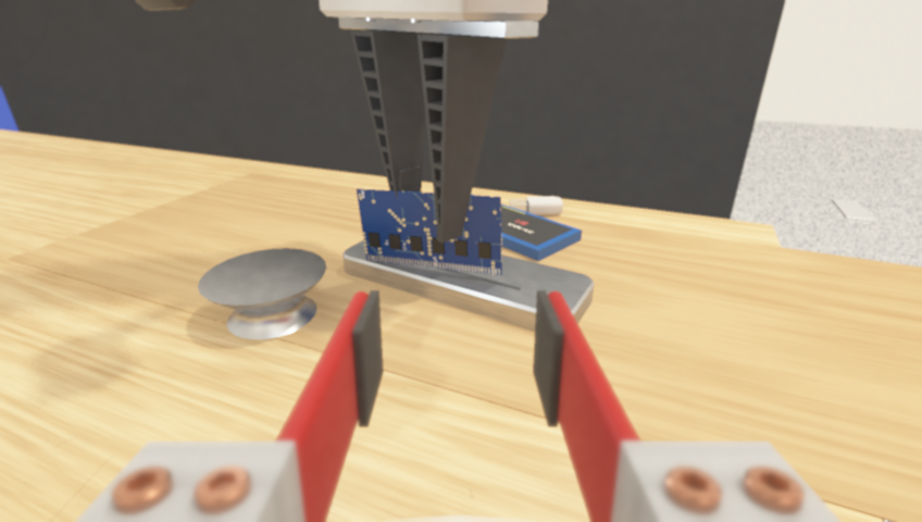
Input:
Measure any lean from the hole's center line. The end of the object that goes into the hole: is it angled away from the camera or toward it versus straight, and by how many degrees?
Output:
Toward the camera, 2°

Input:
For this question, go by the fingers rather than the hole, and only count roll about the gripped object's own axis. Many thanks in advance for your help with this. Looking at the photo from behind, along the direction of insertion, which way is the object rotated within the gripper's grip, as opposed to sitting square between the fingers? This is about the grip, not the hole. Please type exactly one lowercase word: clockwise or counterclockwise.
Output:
counterclockwise

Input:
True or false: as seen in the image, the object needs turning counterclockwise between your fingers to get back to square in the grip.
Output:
False

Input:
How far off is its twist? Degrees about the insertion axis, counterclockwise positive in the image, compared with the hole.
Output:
+10

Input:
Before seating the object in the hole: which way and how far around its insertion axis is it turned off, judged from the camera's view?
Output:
counterclockwise 10°

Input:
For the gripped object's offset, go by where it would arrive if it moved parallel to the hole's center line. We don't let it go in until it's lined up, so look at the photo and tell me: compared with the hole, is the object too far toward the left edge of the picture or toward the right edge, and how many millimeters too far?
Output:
Toward the left edge, 12.1 mm

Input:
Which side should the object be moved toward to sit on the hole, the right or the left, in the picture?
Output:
right

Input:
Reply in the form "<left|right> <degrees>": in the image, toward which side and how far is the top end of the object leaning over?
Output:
left 2

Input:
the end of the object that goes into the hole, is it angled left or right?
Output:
right
